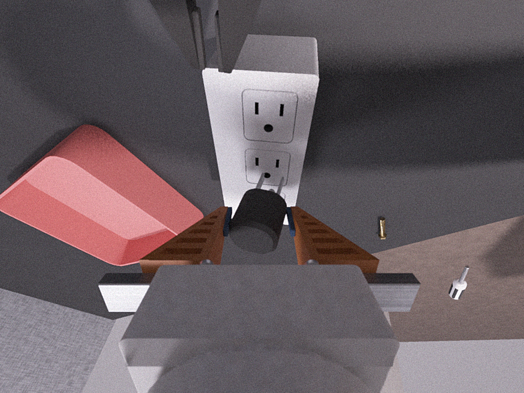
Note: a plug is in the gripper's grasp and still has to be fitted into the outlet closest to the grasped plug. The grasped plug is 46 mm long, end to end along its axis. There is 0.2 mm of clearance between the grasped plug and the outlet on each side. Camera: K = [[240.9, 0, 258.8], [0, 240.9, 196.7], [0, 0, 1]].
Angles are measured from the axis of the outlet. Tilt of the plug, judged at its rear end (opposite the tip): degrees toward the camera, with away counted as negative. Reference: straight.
5°
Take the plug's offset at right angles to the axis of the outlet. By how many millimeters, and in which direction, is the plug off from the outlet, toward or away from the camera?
8.6 mm away from the camera
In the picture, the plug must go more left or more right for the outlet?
More left
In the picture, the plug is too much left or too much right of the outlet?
Too much right
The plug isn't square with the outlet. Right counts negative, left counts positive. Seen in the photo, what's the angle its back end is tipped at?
9°
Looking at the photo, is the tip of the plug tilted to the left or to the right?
To the right.
